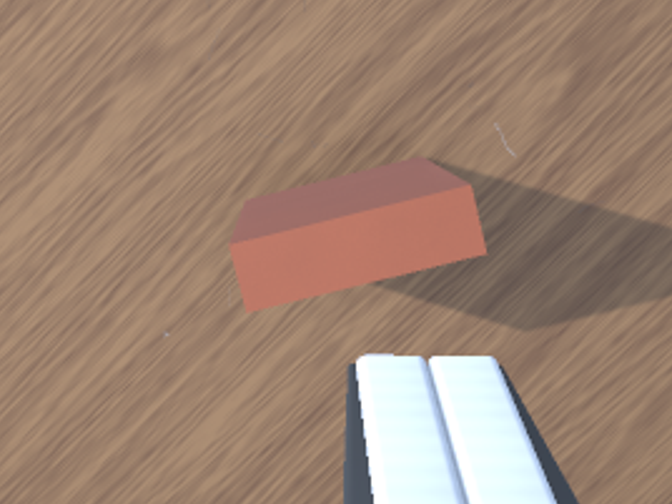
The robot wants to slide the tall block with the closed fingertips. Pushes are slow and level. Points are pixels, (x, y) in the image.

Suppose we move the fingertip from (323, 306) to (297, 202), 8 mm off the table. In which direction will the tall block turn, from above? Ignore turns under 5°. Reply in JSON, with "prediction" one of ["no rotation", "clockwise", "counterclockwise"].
{"prediction": "clockwise"}
